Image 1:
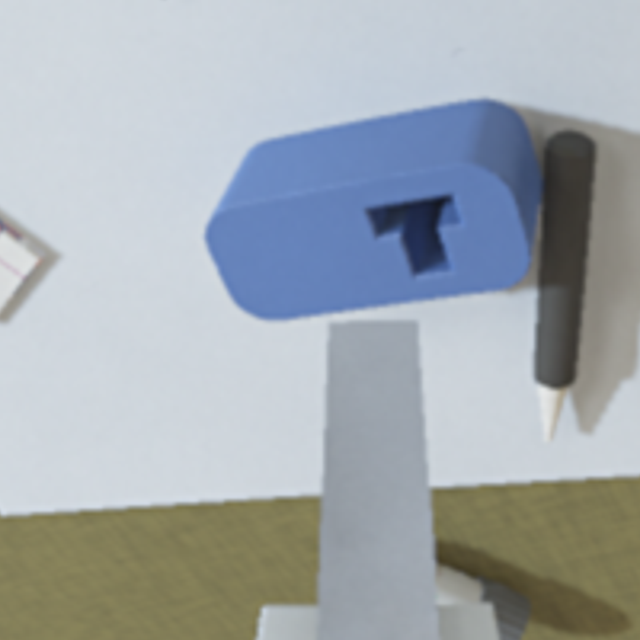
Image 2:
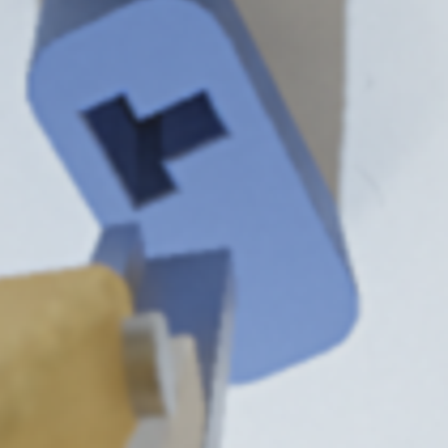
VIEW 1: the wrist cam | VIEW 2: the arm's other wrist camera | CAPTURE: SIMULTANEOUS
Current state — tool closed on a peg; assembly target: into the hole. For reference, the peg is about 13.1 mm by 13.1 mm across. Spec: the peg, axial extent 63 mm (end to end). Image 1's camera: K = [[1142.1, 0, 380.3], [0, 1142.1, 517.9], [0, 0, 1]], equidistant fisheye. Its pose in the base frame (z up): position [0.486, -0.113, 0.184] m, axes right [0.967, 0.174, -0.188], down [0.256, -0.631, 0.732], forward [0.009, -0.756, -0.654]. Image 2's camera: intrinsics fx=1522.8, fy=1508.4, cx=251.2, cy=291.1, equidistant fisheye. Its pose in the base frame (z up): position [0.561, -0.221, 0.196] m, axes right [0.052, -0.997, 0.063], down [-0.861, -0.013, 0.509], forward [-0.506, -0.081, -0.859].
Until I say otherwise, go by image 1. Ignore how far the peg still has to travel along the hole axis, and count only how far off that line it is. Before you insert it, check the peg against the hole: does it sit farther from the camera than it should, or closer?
Farther
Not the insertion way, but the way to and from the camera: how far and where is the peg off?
1 mm too far from the camera
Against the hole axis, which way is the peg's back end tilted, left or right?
right
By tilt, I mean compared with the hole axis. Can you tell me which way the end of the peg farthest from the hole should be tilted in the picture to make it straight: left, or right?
Left
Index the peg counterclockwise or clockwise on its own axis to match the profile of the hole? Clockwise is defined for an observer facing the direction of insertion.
counterclockwise
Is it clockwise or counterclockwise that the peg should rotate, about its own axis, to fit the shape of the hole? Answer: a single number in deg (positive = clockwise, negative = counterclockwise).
-16.9
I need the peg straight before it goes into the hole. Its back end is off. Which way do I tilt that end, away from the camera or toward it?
Away from the camera.
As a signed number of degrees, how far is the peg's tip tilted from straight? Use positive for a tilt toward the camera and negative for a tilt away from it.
-6.1°
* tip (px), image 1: [373, 355]
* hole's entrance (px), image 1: [421, 239]
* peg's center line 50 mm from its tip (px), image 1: [377, 610]
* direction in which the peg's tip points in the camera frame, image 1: [-0.01, -0.70, 0.71]
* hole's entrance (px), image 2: [162, 136]
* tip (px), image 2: [173, 275]
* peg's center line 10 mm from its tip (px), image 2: [166, 307]
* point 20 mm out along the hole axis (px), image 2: [164, 210]
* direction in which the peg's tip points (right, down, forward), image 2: [0.02, -0.33, 0.94]
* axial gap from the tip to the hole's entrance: 0.031 m
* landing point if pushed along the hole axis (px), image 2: [168, 151]
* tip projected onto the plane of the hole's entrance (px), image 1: [409, 240]
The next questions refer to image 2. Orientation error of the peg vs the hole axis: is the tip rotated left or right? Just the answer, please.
right
